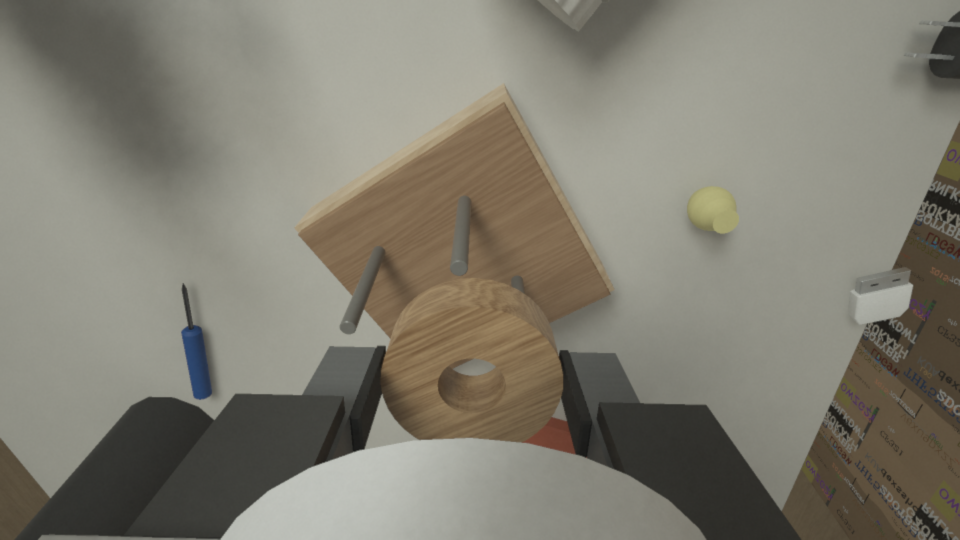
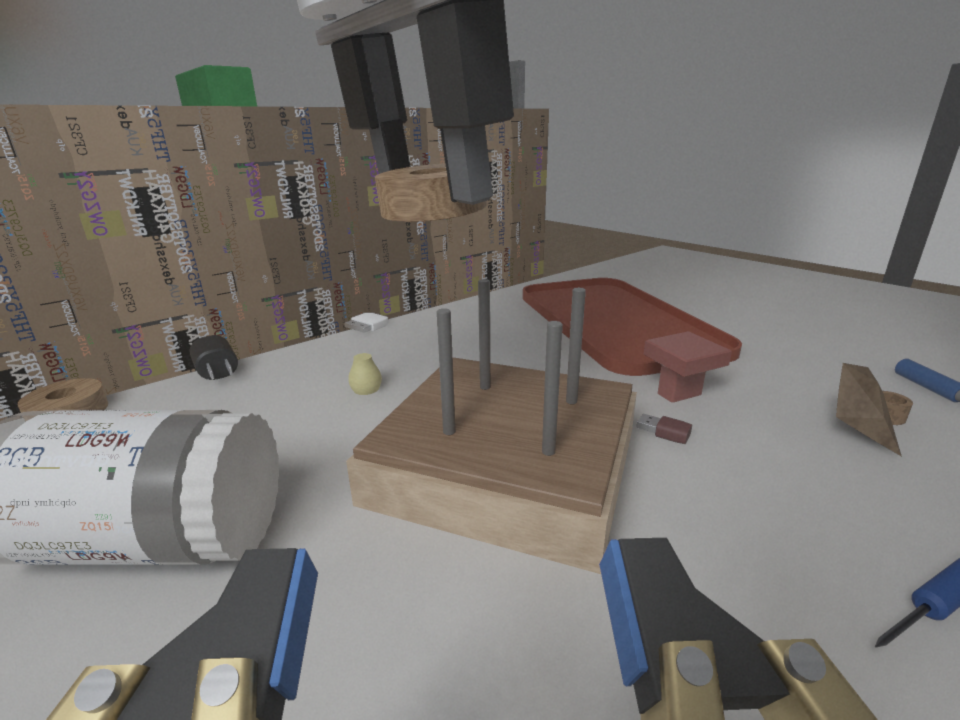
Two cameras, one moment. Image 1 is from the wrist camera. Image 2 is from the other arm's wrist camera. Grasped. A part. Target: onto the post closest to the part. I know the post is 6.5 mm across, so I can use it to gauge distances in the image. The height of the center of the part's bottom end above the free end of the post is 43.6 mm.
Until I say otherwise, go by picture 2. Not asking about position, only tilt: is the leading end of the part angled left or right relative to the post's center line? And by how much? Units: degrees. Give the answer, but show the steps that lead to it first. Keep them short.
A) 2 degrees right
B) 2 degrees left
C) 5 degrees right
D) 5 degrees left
Leading end at [434, 209]
10 mm back along its center line: [431, 184]
If it were straight, that would be at [433, 184]
The difference has a component of 1.8 px left
At about 2.4 px/mm, that's 1.8 / 2.4 = 0.8 mm
Its rear end leans asin(0.8 / 10) = 5° that way, so its leading end points right
Final answer: C

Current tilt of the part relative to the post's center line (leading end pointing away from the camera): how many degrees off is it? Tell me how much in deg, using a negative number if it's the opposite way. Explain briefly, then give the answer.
If it were straight, the part would be seen about 82° from end-on
It's seen about 79° from end-on
Its rear end leans 82 - 79 = 3° towards the camera, so its leading end points away from the camera
Final answer: +3

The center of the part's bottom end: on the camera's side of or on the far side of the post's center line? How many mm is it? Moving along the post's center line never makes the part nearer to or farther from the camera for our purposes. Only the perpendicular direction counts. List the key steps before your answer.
Picture 2: leading end at [434, 209], post at [443, 310]
Picture 1: leading end at [472, 350], post at [458, 268]
Let g be the gap along the axis, d the offset away from picture 2's camera, and s the offset to the right in picture 2
s ≈ -1.7 mm
In picture 2 it looks 43.0 mm out along the axis: 0.95 g + 0.33 d = 43.0
In picture 1 it looks 5.8 mm across the axis (right is positive): 0.89 d - 0.45 s = 5.8
Solving: g = 43.3 mm, d = 5.7 mm
Final answer: Far side, 5.7 mm

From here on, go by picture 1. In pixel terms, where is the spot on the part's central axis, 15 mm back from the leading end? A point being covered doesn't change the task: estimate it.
[471, 385]

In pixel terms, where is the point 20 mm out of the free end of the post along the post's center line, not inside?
[456, 299]

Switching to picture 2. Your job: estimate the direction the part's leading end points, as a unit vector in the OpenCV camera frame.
[0.09, 0.88, 0.46]

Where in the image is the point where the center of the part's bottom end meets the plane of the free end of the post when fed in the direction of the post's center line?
[439, 306]

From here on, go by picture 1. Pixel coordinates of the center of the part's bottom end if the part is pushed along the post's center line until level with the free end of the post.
[474, 272]

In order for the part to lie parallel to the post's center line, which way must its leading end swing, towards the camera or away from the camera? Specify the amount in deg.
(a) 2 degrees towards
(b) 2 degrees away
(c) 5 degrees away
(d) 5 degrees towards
d

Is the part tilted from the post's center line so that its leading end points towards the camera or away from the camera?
Away
